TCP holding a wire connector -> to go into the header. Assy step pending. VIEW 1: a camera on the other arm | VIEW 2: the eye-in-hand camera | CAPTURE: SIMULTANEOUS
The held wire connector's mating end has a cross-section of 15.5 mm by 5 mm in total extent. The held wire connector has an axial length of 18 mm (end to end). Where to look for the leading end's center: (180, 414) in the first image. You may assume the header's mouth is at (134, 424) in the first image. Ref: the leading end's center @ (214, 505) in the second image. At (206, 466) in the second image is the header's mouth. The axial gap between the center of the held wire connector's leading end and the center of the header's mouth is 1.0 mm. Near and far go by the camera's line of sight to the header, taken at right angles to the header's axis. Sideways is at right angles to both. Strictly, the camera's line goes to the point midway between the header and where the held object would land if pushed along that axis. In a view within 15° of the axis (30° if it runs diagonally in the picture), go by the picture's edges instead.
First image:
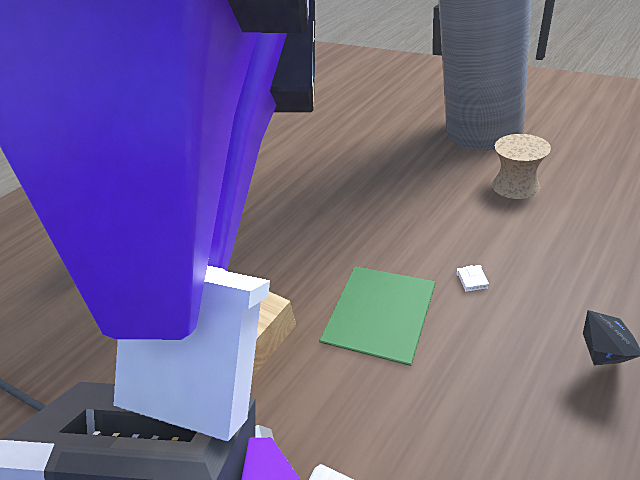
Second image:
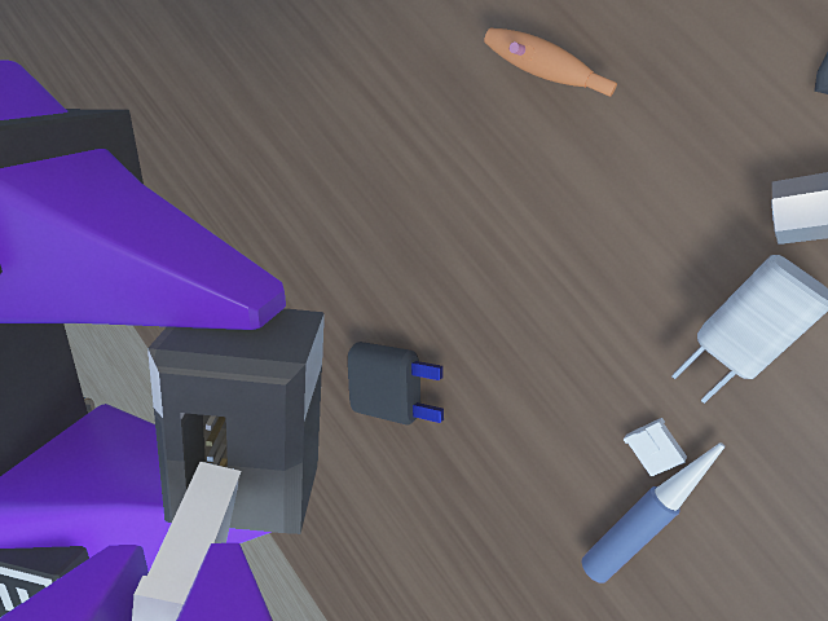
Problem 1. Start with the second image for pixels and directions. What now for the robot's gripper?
Swing the wire connector's back end 6.3° nearer to the camera, pivoting on its leading end. Turn it 10.9° anticlockwise, as seen from its back end. Move the wire connector 3.0 mm to the left and 4.5 mm nearer to the camera. Then push it straight in.

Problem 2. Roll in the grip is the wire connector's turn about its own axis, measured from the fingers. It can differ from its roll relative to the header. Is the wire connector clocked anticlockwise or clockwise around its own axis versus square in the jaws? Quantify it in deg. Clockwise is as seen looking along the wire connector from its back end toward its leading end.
15.8° clockwise
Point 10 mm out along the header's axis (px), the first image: (131, 345)
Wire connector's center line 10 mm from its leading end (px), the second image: (186, 575)
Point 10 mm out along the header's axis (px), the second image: (176, 526)
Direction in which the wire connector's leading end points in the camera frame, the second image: [0.04, -0.52, 0.85]
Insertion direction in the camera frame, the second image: [0.02, -0.42, 0.91]
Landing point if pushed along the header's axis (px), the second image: (216, 499)
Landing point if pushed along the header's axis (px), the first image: (180, 422)
